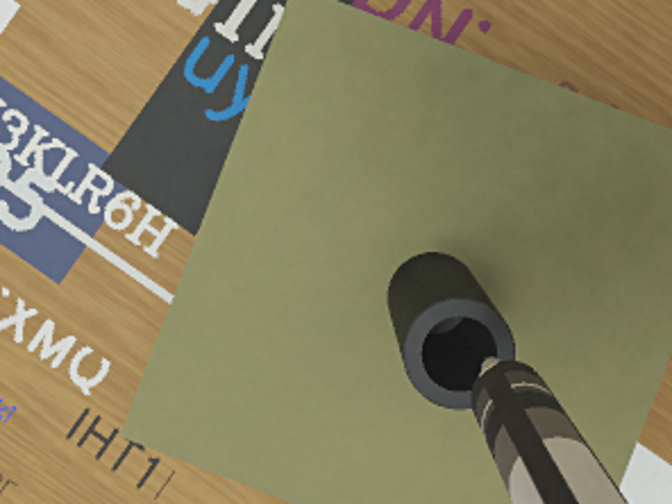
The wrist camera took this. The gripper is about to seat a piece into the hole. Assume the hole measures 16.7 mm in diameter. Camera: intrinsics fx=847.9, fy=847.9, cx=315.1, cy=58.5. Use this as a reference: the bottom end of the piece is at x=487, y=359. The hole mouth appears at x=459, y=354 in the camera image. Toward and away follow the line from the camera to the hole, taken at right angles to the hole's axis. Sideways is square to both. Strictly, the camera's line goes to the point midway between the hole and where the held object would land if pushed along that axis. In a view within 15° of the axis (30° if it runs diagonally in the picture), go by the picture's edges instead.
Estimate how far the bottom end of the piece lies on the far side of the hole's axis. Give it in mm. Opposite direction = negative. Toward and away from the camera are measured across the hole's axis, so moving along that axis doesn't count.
-4.9
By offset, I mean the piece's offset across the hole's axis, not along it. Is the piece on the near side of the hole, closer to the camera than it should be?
Yes
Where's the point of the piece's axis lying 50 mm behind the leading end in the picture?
x=561, y=492
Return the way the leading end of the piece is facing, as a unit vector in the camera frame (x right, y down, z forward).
[0.00, -0.01, 1.00]
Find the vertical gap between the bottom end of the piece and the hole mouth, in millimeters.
21.2 mm
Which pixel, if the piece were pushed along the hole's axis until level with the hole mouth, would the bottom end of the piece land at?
x=468, y=324
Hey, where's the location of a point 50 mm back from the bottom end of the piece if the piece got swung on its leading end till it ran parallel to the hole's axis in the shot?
x=561, y=492
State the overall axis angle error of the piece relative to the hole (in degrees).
0.0 degrees
